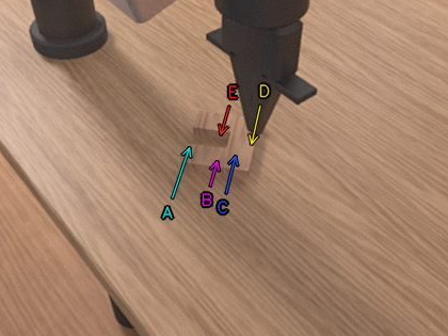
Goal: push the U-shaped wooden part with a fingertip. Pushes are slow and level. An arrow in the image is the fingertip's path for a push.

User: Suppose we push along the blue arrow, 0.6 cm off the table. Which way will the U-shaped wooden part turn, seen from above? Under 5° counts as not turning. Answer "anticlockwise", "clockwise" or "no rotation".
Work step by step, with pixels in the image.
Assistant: The push goes from (226, 193) to (235, 156).
In the image, it goes mostly up.
The center of mass is at (225, 143).
The push's line passes right of the center of mass.
Pushing up, right of the center of mass, turns it counterclockwise.
Answer: anticlockwise
